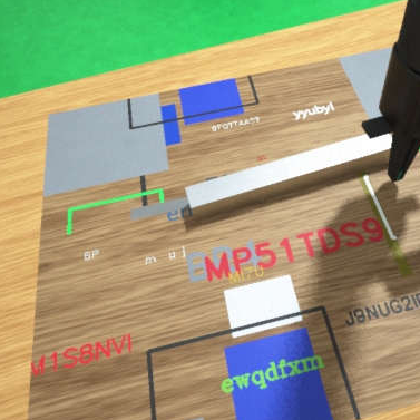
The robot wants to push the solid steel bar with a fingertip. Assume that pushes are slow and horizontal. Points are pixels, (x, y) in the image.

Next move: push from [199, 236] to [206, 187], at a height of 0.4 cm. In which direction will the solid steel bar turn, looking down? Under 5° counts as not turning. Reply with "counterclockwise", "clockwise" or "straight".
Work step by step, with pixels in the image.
In the image, it goes mostly up.
The center of mass is at [293, 174].
The push's line passes left of the center of mass.
Pushing up, left of the center of mass, turns it clockwise.
Answer: clockwise
